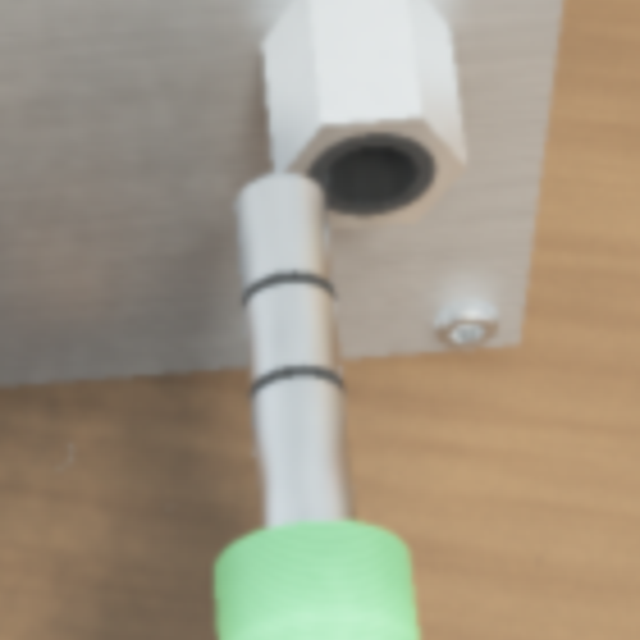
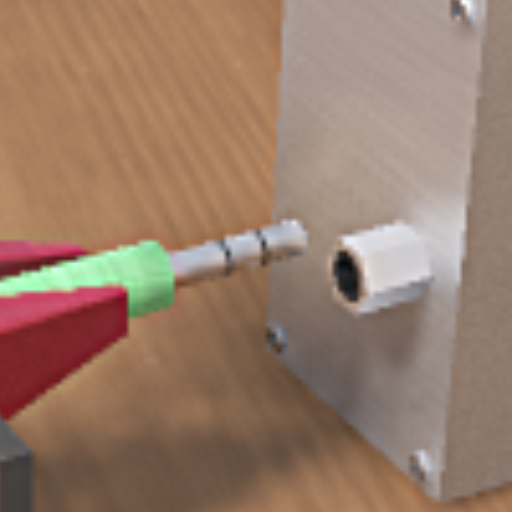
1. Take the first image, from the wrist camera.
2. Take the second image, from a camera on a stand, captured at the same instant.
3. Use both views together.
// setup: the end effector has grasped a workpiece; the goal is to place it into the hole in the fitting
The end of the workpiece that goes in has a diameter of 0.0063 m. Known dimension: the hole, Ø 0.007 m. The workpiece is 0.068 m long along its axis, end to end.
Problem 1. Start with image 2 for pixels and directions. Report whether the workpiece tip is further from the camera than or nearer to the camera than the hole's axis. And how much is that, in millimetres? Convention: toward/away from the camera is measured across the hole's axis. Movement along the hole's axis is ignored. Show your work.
Image 2: tip at (301, 236), hole at (347, 276)
Image 1: tip at (279, 192), hole at (371, 175)
Let g be the gap along the axis, d the offset away from image 2's camera, and s the offset downward in image 2
s ≈ -9.4 mm
In image 2 it looks 6.2 mm out along the axis: 0.88 g + 0.48 d = 6.2
In image 1 it looks -6.6 mm across the axis (right is positive): -0.86 d + 0.5 s = -6.6
Solving: g = 5.8 mm, d = 2.2 mm
Final answer: 2.2 mm further
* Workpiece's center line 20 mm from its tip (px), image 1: (300, 435)
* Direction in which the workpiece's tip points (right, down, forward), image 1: [-0.07, -0.91, 0.41]
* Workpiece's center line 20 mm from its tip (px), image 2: (206, 262)
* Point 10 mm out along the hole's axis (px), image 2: (300, 289)
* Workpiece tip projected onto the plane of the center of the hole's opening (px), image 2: (329, 229)
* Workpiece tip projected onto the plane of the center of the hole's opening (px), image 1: (274, 125)
